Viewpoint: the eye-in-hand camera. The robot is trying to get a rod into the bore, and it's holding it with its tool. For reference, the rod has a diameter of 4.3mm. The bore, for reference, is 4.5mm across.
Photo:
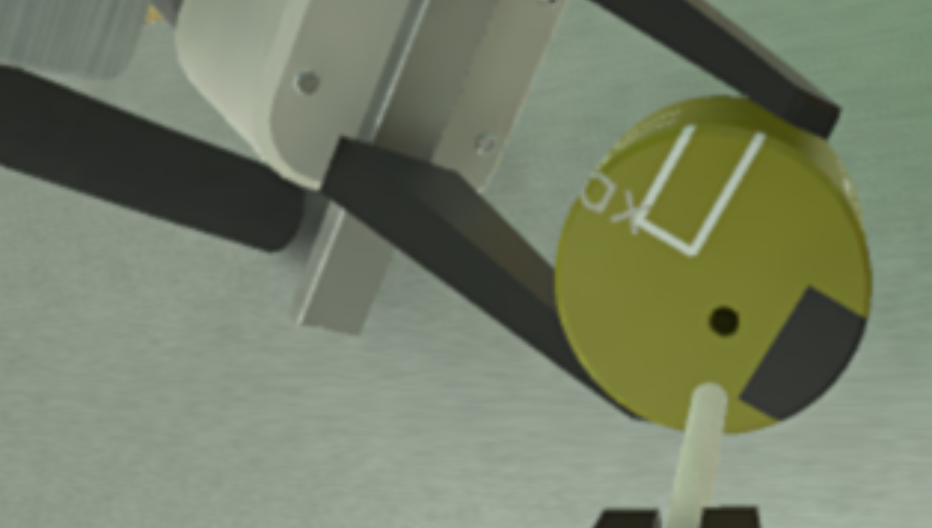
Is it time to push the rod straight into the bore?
Yes. It's lined up and straight, so slide it straight in.
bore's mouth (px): x=724, y=322
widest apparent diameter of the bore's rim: 31 px
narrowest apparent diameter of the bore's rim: 29 px
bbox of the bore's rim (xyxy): [709, 307, 739, 336]
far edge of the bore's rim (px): x=721, y=336
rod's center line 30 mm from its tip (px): x=692, y=498
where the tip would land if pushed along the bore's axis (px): x=723, y=322
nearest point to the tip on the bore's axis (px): x=710, y=397
